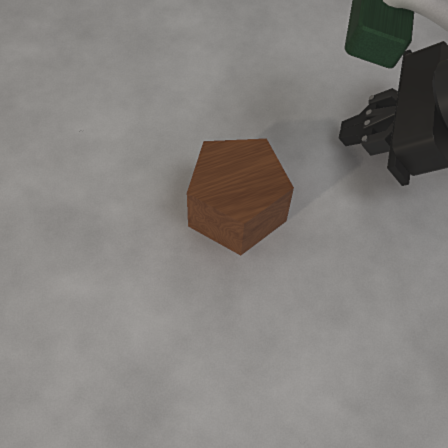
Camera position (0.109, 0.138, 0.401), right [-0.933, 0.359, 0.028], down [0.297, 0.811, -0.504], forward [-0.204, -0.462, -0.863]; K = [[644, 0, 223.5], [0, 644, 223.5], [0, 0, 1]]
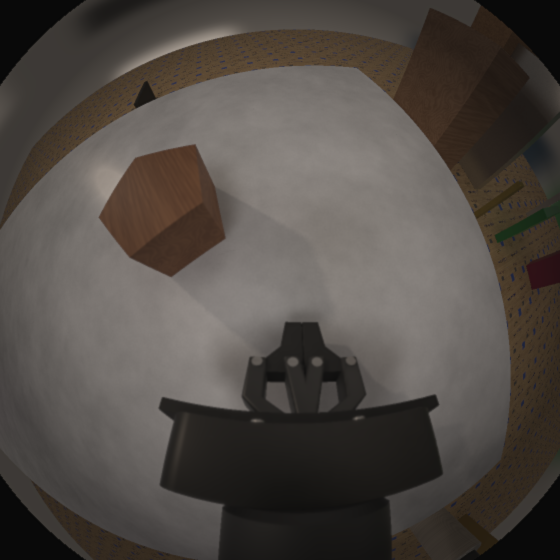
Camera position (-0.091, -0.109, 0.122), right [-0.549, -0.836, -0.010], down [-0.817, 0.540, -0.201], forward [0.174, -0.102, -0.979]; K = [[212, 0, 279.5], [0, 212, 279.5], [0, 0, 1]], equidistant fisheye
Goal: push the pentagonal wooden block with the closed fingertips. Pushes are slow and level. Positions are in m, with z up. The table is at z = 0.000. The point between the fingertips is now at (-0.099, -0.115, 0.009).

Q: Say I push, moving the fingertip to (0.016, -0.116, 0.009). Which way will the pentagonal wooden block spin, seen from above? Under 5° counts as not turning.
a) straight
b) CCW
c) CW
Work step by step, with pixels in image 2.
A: The push goes from (300, 328) to (205, 180).
In image 2, it goes mostly up.
The center of mass is at (165, 209). Projected to the push's height, it's at (174, 219).
The push's line passes right of the center of mass.
Pushing up, right of the center of mass, turns it counterclockwise.
Answer: b

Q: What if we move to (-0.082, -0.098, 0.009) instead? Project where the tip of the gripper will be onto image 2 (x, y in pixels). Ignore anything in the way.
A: (256, 319)

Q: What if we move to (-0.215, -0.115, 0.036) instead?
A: (410, 482)

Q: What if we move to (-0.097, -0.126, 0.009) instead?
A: (315, 315)

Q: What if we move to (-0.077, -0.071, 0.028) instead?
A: (198, 340)

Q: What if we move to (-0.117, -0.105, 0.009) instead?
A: (304, 366)

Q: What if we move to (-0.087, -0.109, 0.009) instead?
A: (279, 316)
